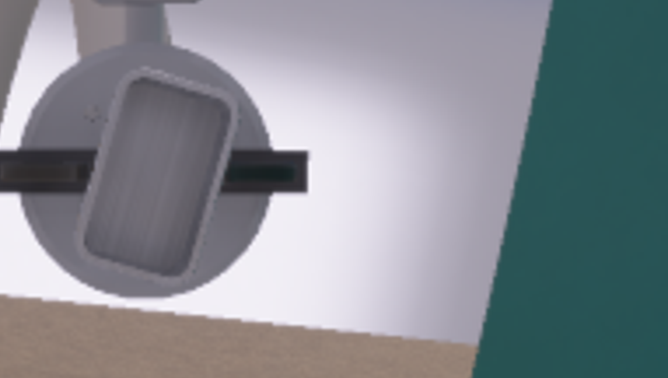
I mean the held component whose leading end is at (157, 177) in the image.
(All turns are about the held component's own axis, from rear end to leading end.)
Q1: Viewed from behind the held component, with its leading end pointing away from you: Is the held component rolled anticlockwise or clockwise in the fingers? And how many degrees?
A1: 16 degrees anticlockwise

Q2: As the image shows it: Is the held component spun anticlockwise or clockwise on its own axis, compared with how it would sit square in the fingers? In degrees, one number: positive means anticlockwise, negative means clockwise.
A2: -16

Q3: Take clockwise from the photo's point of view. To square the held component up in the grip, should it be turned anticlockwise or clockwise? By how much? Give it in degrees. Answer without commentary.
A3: 16 degrees anticlockwise
